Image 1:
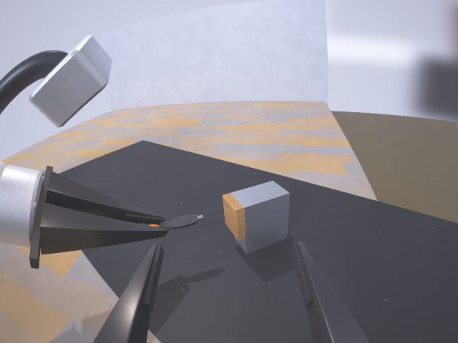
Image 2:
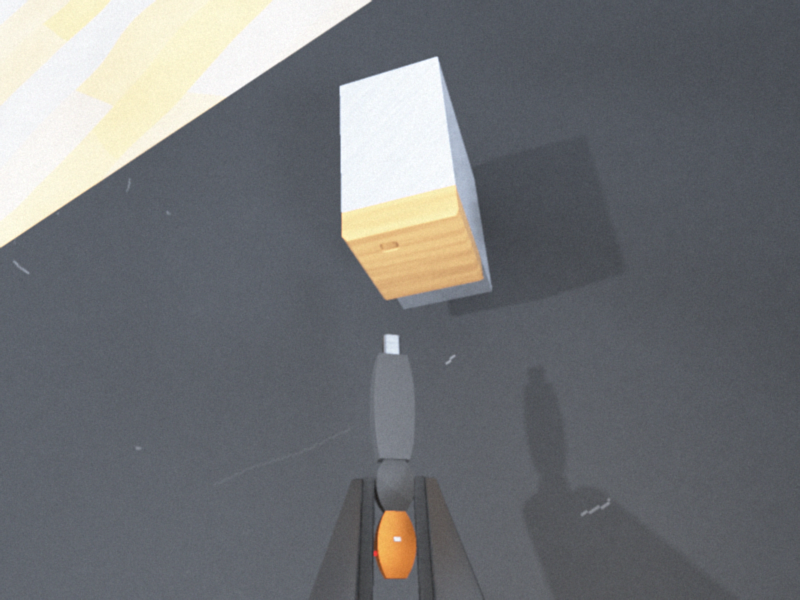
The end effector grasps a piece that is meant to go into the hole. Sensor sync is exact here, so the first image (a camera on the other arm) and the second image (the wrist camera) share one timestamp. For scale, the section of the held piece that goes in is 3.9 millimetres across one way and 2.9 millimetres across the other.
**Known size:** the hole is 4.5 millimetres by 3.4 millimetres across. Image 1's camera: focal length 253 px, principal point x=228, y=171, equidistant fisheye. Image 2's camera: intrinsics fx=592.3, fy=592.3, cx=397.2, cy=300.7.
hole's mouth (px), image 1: x=226, y=206
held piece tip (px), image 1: x=202, y=216
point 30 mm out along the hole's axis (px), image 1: x=194, y=216
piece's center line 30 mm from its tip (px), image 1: x=170, y=225
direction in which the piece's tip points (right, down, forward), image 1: [0.93, -0.21, 0.31]
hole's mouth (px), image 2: x=389, y=246
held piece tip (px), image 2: x=391, y=337
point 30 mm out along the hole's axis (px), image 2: x=396, y=357
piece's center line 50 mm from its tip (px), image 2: x=395, y=569
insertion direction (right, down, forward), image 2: [-0.06, -0.86, 0.50]
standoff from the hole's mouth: 23 mm
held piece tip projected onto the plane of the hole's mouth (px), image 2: x=386, y=258
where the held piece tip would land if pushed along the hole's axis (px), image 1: x=226, y=209
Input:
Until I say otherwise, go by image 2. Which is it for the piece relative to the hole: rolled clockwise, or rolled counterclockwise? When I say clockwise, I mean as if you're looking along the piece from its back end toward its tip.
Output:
clockwise
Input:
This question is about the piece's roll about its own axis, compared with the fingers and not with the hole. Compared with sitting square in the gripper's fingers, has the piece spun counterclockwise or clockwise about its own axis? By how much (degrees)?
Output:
clockwise, 14°
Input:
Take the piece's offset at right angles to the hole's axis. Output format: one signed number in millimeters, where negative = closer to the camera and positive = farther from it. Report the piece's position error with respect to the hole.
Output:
5
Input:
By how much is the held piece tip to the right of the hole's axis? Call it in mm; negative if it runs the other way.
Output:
-1
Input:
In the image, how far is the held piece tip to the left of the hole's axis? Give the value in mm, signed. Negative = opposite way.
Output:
+1
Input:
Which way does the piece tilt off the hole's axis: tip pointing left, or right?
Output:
right
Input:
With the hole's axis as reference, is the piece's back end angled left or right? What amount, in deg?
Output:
left, 2°
